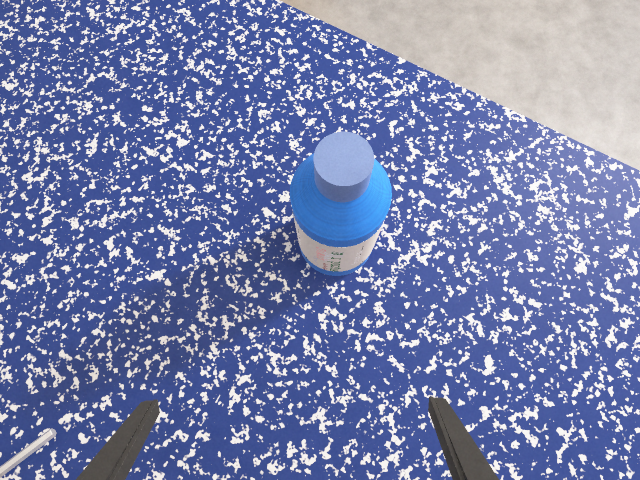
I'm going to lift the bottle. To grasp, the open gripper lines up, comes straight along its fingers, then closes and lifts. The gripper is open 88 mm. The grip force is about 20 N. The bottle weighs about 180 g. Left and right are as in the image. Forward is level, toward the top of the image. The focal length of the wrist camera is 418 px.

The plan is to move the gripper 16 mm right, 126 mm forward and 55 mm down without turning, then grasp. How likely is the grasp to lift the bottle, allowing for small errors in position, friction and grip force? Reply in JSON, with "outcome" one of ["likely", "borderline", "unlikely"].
{"outcome": "likely"}

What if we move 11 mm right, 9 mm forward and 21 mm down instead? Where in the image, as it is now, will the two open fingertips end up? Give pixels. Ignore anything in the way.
(212, 376) and (443, 374)
